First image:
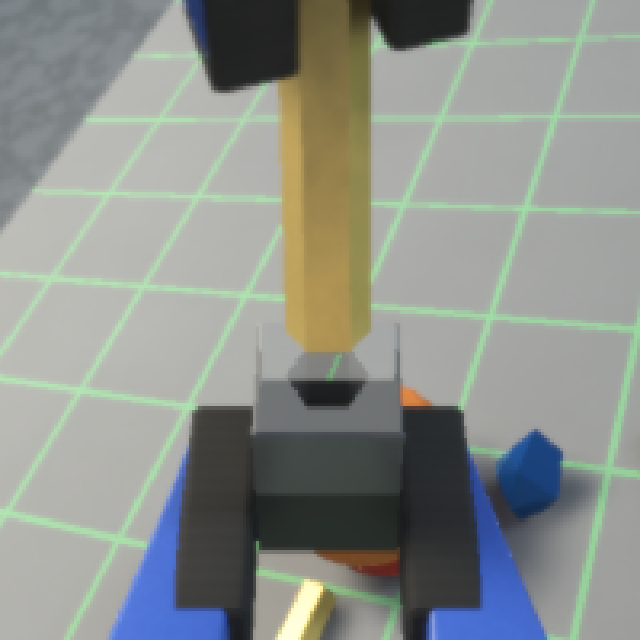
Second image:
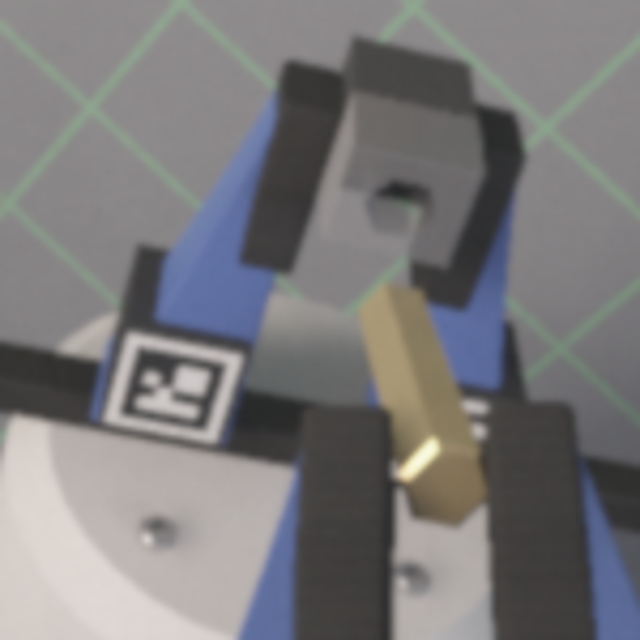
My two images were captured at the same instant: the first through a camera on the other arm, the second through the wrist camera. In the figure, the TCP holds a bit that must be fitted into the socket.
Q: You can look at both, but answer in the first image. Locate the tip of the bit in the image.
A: [328, 335]
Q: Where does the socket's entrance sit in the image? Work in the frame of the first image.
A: [327, 375]
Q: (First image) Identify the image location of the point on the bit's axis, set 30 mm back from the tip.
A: [324, 45]
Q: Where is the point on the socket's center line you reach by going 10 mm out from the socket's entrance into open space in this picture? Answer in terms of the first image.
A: [327, 317]
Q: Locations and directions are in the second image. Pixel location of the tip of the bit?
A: [393, 315]
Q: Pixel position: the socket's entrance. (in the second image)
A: [401, 209]
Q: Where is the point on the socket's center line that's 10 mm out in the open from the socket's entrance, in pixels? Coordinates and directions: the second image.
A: [404, 266]
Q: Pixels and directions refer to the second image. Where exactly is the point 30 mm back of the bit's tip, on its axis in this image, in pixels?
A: [432, 439]
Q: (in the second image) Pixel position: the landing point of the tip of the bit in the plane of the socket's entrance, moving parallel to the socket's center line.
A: [390, 239]
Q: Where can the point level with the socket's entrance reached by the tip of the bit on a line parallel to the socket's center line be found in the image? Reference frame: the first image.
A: [327, 412]
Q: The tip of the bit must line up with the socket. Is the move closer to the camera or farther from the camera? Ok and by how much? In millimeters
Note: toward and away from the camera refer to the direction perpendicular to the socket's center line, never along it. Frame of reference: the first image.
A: farther, 4.6 mm
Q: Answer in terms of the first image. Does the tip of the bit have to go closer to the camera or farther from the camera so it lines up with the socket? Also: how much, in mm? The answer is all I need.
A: farther, 4.6 mm
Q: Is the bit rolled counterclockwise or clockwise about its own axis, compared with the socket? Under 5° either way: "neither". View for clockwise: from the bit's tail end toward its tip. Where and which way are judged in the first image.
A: neither
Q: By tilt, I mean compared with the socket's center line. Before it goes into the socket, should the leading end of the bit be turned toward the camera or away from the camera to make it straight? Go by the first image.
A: away
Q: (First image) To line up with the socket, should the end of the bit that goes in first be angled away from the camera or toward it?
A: away
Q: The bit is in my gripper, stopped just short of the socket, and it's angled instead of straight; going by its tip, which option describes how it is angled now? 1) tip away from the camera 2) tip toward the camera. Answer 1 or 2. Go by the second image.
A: 1
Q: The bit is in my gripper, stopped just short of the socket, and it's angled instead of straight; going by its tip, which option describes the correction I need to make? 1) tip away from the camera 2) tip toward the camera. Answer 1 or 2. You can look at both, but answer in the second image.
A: 2
